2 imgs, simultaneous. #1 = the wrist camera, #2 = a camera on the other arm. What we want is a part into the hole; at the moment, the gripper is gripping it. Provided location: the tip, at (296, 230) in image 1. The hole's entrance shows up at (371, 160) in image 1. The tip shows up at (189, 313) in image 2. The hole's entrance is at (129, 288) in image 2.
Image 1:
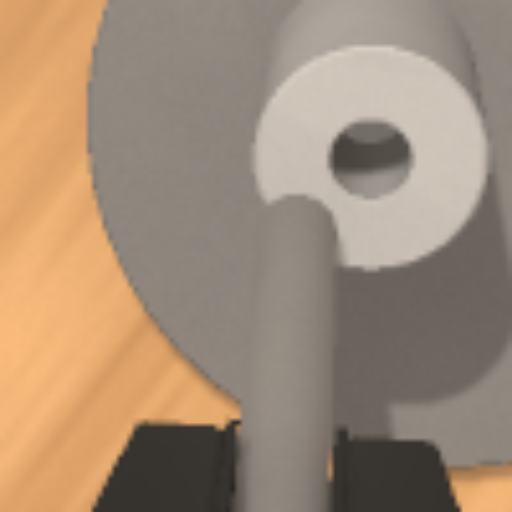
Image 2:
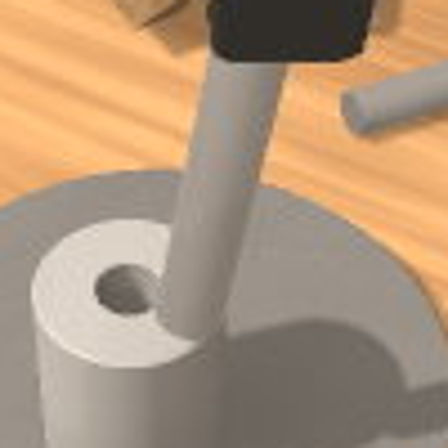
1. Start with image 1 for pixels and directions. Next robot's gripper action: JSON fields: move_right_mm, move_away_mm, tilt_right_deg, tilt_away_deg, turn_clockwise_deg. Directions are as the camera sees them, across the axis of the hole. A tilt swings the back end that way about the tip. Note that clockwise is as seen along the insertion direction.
{"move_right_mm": 6.3, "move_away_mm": -5.7, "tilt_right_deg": 0, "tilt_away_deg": -8, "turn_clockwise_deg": 0}
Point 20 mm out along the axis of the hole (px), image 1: (371, 234)
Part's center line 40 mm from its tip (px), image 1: (283, 472)
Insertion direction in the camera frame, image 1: [0.04, -0.29, 0.96]
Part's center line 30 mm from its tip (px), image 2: (240, 95)
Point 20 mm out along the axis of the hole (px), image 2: (127, 152)
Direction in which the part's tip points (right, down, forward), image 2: [-0.20, 0.80, 0.57]
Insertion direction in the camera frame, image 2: [-0.07, 0.80, 0.59]
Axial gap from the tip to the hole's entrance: 3 mm
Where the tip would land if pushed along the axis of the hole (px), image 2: (188, 331)
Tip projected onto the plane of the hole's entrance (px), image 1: (297, 220)
